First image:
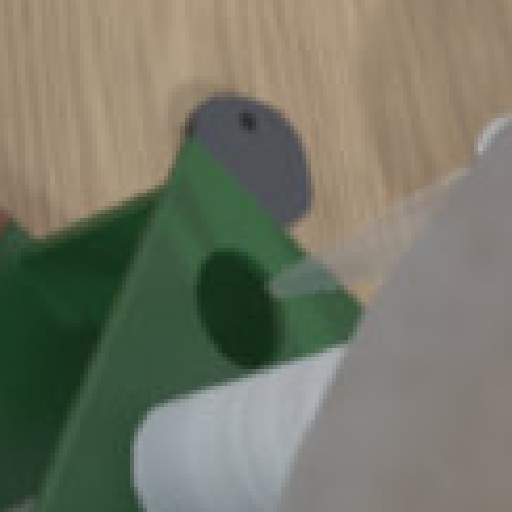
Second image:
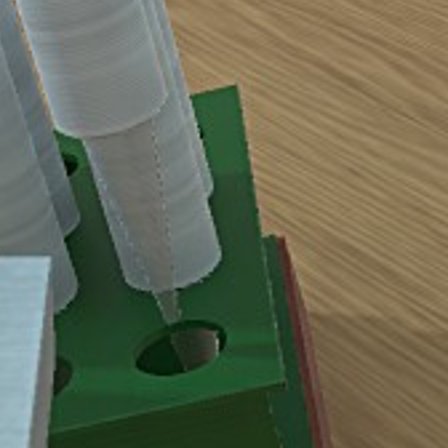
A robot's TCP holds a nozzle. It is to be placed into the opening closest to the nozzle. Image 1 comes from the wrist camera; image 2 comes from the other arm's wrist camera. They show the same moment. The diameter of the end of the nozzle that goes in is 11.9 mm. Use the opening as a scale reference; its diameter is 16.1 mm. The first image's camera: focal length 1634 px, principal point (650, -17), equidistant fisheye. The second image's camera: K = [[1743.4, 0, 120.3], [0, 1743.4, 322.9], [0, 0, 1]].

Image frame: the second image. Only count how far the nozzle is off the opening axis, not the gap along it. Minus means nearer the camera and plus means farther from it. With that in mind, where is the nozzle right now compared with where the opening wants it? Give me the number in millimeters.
-1.0 mm
